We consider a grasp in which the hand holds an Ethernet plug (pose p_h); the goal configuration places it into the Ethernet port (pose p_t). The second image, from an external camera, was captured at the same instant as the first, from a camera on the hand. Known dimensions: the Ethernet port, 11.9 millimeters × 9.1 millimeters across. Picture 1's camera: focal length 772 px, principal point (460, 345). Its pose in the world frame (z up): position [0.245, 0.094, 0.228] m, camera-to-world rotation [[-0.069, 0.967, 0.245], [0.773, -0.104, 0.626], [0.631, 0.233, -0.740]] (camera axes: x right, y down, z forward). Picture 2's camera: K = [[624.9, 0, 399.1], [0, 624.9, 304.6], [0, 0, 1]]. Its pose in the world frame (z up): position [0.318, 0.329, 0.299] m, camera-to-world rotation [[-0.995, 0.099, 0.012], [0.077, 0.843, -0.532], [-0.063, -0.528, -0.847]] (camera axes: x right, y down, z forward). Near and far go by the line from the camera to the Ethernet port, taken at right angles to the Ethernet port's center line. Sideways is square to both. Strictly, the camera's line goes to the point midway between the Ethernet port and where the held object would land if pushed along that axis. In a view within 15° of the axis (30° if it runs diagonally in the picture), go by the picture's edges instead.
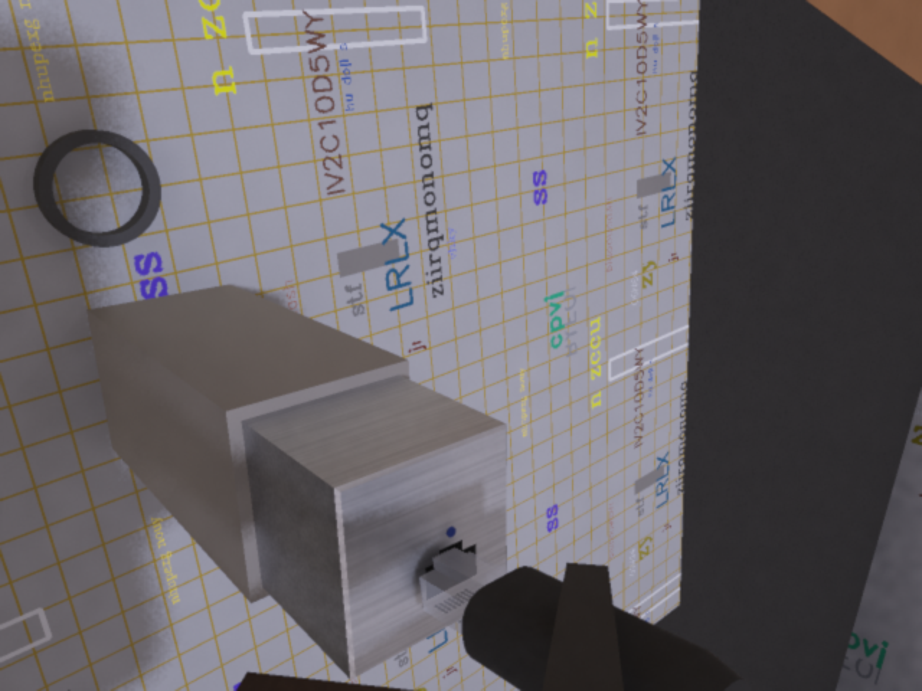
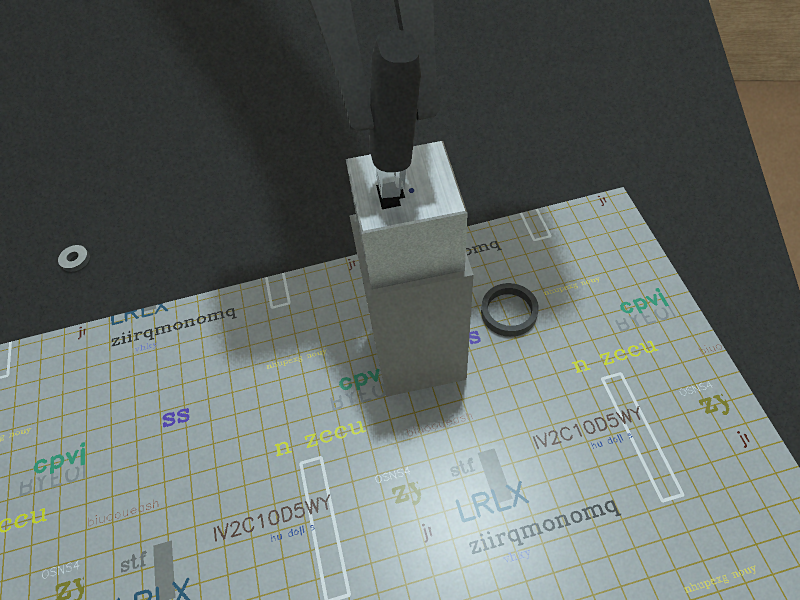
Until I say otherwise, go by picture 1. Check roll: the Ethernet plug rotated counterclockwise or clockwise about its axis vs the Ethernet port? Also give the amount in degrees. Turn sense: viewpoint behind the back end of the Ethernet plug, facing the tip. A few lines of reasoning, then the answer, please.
Across its tip, its midline runs from (443, 557) to (449, 601)
Matched to the Ethernet port, that would run from (443, 557) to (449, 601)
So it's rolled about 0°
Answer: 0 degrees
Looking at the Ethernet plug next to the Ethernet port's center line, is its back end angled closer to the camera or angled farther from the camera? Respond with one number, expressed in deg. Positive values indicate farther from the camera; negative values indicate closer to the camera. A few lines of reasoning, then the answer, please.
If it were straight, the Ethernet plug would be seen about 49° from end-on
It's seen about 44° from end-on
Its back end leans 49 - 44 = 5° closer to the camera, so its tip points farther from the camera
Answer: -5
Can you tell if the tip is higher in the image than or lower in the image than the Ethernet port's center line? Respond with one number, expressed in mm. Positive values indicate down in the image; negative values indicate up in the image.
1.8
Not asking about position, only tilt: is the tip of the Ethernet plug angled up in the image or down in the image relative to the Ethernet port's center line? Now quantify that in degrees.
5 degrees down
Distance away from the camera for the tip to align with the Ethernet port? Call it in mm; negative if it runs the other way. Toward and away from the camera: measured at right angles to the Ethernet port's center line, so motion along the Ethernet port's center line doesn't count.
2.1
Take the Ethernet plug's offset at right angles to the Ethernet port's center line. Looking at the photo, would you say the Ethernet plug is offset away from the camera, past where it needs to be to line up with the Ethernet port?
No
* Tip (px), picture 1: (446, 580)
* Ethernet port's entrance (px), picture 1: (451, 571)
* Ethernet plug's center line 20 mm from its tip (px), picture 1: (522, 622)
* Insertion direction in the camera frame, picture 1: [-0.63, -0.23, 0.74]
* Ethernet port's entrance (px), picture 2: (388, 195)
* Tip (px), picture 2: (387, 185)
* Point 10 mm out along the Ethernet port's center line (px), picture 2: (386, 175)
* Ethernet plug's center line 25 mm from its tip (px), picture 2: (391, 131)
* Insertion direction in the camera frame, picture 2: [0.06, 0.53, 0.85]
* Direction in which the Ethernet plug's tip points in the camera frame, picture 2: [-0.07, 0.55, 0.83]
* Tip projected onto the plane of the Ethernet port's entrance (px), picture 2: (388, 189)
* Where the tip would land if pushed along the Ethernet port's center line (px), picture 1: (440, 575)
